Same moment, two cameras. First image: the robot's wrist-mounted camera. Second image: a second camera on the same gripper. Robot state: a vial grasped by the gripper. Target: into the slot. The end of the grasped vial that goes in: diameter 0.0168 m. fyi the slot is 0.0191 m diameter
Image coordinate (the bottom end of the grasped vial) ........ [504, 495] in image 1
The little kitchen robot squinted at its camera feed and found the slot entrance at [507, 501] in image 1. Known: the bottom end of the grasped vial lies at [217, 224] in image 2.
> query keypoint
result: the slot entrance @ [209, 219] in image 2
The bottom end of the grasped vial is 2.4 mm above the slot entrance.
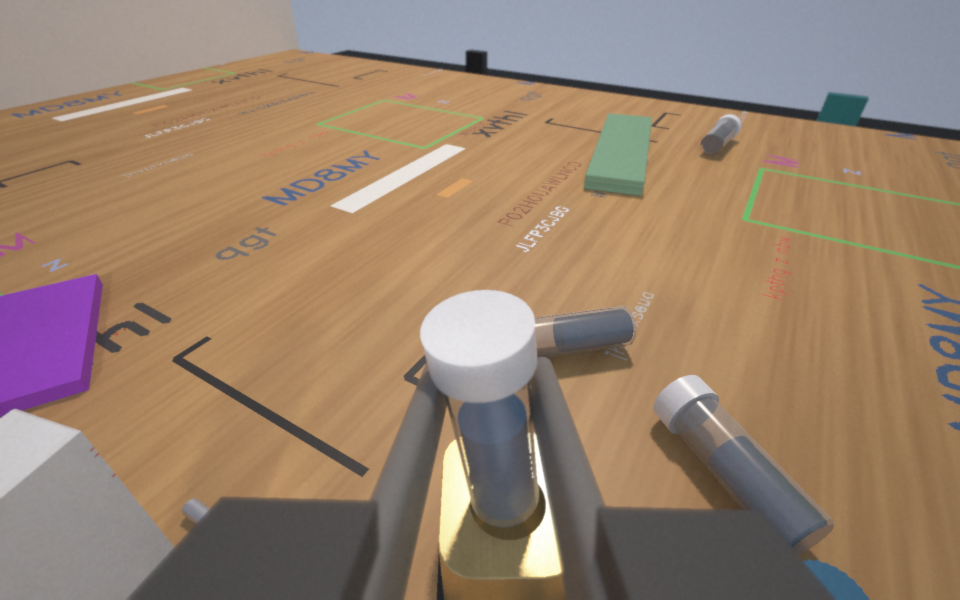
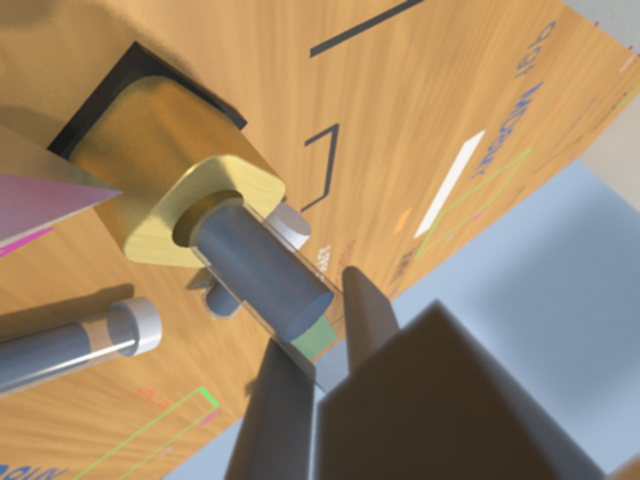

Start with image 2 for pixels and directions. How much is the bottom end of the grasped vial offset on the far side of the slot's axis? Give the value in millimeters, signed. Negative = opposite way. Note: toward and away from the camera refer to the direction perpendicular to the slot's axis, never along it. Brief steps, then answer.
Image 2: tip at [217, 224], slot at [209, 219]
Image 1: tip at [504, 495], slot at [507, 501]
Let g be the gap along the axis, d the offset away from image 2's camera, and s the offset to the right in image 2
s ≈ 0.8 mm
In image 2 it looks 2.1 mm out along the axis: 0.88 g + 0.48 d = 2.1
In image 1 it looks 1.3 mm out along the axis: 0.5 g + 0.84 d + 0.21 s = 1.3
Solving: g = 2.4 mm, d = -0.1 mm
Answer: -0.1

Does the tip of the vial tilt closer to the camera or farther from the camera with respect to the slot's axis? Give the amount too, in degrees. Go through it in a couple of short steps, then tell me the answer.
Tip at [217, 224]
30 mm back along its center line: [307, 314]
If it were straight, that would be at [296, 326]
The difference has a component of 1.4 px closer to the camera
At about 1.05 px/mm, that's 1.4 / 1.05 = 1.3 mm
Its rear end leans asin(1.3 / 30) = 2° that way, so its tip points farther from the camera
Answer: Farther, 2°

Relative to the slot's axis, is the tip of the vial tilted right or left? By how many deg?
Left, 6°
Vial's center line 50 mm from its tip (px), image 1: [480, 347]
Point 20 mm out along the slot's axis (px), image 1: [511, 453]
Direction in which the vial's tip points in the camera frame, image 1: [0.12, 0.79, 0.60]
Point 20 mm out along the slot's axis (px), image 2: [258, 284]
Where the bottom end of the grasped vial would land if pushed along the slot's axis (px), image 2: [212, 217]
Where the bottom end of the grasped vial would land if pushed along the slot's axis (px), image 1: [504, 501]
